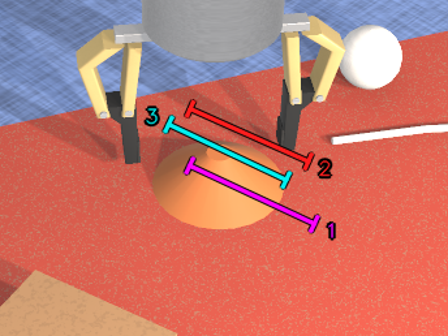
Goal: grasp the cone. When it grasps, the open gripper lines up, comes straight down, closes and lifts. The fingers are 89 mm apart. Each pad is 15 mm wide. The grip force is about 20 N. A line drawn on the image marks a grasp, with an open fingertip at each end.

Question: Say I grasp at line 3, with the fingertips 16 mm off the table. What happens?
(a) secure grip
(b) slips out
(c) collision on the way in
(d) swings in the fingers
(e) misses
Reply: b
